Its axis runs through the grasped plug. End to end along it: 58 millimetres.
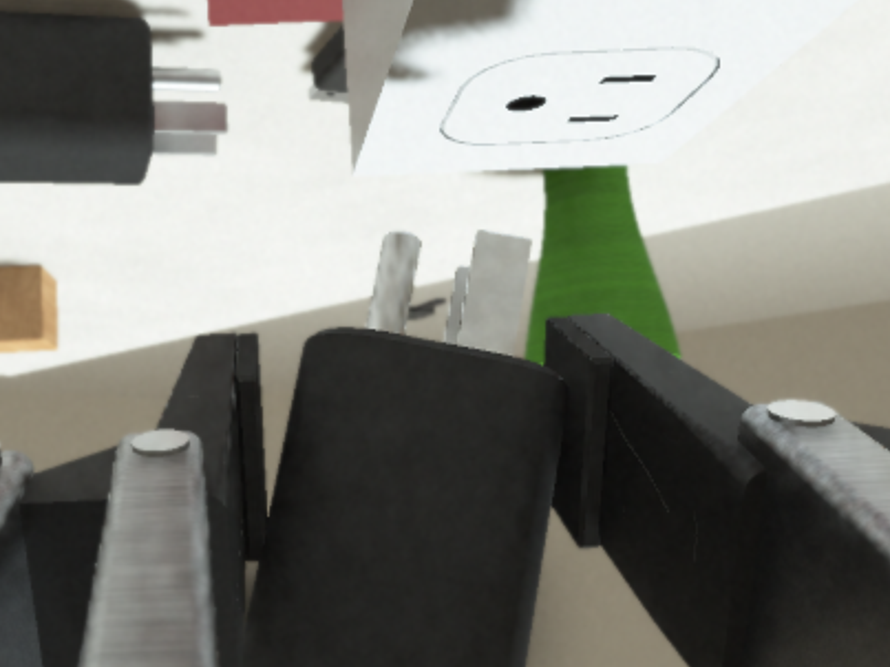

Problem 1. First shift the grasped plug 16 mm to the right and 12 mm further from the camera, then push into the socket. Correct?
Not yet. Swing the grasped plug's back end 13° to the right and 8° further from the camera, pivoting on its tip. Turn it 3° clockwise, as seen from its back end. Then make that move, and push it straight in.

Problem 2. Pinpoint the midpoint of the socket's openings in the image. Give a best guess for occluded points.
(570, 101)

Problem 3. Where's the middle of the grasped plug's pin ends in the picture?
(450, 245)

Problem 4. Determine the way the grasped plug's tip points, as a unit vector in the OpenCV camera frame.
[0.21, -0.96, 0.17]

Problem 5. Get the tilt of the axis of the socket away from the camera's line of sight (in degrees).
69°

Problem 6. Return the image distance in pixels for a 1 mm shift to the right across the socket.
8.1

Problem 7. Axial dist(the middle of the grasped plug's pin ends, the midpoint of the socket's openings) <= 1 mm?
no

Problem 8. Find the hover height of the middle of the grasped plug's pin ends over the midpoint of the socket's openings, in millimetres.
21 mm

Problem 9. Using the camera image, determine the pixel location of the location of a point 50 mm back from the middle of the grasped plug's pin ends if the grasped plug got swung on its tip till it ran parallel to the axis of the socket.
(478, 661)

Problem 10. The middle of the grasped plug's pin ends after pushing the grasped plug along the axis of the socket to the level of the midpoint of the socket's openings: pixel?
(439, 84)

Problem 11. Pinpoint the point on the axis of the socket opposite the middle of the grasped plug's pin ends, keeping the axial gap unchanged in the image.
(583, 254)
